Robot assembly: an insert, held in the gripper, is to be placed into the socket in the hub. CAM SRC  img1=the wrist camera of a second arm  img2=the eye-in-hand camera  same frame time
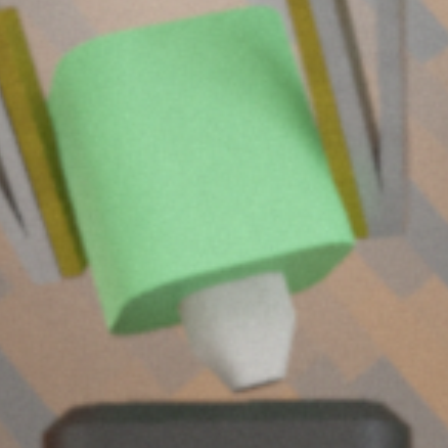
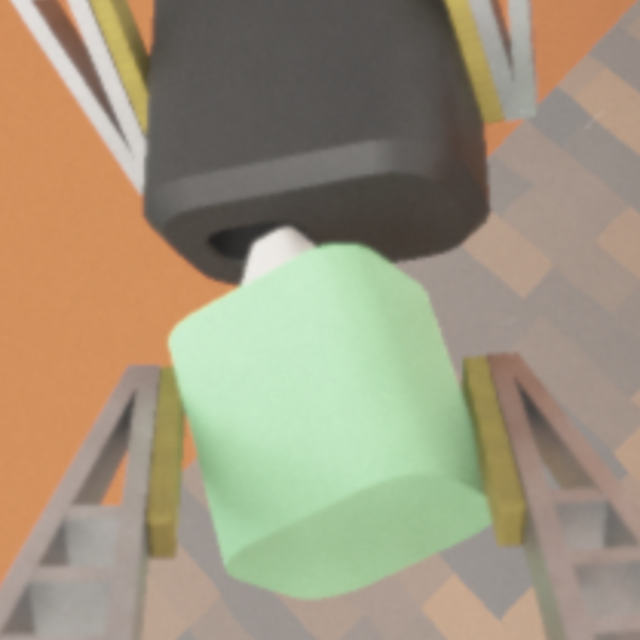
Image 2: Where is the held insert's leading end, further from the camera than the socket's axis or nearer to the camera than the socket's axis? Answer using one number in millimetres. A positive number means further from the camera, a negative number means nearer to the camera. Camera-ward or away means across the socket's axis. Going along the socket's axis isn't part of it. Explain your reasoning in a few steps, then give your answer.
Image 2: tip at (276, 242), socket at (259, 243)
Image 1: tip at (258, 385), socket at (291, 413)
Let g be the gap along the axis, d the offset away from image 2's camera, and s the offset to the right in image 2
s ≈ 1.8 mm
In image 2 it looks -0.1 mm out along the axis: 0.89 g + 0.46 d = -0.1
In image 1 it looks 2.8 mm out along the axis: 0.99 g - 0.13 d - 0.04 s = 2.8
Solving: g = 2.3 mm, d = -4.6 mm
Answer: -4.6
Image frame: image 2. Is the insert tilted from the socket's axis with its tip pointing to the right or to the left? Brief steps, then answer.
Tip at (276, 242)
30 mm back along its center line: (352, 497)
If it were straight, that would be at (275, 517)
The difference has a component of 76.6 px to the right
At about 10.4 px/mm, that's 76.6 / 10.4 = 7.4 mm
Its tail end leans asin(7.4 / 30) = 14° that way, so its tip points to the left
Answer: Left
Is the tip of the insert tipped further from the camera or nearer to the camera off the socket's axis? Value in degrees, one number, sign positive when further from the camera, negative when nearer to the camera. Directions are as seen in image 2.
6
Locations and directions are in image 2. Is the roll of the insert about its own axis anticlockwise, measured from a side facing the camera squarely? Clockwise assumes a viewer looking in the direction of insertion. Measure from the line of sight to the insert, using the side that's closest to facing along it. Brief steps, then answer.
Across its tip, its midline runs from (256, 254) to (296, 231)
Square to the camera, that would run from (253, 249) to (300, 235)
So it's rolled about 24° anticlockwise
Answer: Yes
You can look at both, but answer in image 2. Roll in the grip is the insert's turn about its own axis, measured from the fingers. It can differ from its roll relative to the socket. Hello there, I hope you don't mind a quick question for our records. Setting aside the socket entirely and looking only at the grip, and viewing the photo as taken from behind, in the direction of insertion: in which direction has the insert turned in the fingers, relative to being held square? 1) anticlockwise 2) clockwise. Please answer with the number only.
1
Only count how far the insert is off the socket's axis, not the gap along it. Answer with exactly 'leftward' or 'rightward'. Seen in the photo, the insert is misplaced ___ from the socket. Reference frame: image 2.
rightward
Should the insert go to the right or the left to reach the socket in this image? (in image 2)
The left
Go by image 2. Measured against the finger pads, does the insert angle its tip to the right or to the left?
Left
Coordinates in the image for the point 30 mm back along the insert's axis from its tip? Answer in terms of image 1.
(173, 103)
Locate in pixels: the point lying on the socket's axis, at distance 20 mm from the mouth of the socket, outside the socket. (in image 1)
(286, 218)
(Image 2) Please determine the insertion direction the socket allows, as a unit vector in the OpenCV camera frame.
[0.00, -0.86, 0.52]
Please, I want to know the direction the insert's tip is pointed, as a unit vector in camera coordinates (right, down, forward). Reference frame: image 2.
[-0.25, -0.78, 0.58]
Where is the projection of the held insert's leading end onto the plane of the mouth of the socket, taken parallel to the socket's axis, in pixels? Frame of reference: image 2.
(276, 223)
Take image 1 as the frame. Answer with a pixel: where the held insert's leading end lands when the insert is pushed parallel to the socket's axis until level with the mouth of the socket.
(258, 408)
